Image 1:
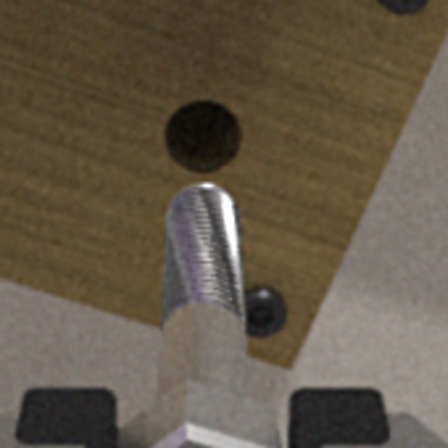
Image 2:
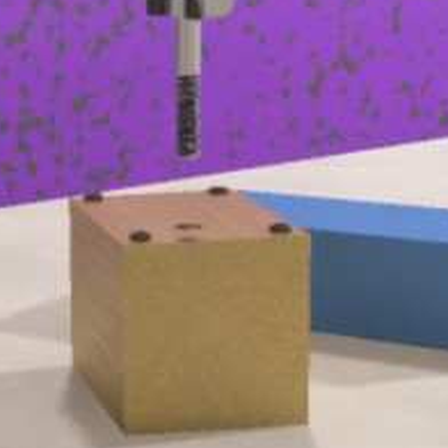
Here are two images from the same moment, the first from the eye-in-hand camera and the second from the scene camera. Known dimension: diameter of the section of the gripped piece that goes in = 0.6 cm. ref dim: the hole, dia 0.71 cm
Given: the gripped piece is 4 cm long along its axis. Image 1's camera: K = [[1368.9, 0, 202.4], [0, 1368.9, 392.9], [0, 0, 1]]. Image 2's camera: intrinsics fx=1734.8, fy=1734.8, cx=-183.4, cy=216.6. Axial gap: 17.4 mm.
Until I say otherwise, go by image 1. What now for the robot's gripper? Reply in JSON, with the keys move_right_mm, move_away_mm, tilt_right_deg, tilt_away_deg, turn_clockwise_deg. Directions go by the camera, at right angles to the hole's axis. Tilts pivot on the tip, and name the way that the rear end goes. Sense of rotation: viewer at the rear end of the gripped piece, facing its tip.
{"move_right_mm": 0.0, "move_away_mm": 0.0, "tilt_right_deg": 0, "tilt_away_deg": 0, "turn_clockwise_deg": 0}
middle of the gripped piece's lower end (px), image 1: (203, 216)
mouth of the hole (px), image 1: (203, 137)
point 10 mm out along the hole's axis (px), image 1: (203, 180)
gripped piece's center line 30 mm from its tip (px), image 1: (203, 416)
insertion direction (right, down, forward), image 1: [0.00, -0.52, 0.85]
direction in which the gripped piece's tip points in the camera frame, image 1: [0.00, -0.52, 0.85]
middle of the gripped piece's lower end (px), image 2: (188, 156)
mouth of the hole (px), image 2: (188, 226)
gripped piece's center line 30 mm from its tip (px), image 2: (187, 33)
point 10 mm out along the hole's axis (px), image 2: (188, 186)
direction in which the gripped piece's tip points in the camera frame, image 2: [0.05, 0.98, 0.20]
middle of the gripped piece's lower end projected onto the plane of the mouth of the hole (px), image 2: (188, 226)
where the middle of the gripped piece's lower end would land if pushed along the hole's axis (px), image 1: (203, 137)
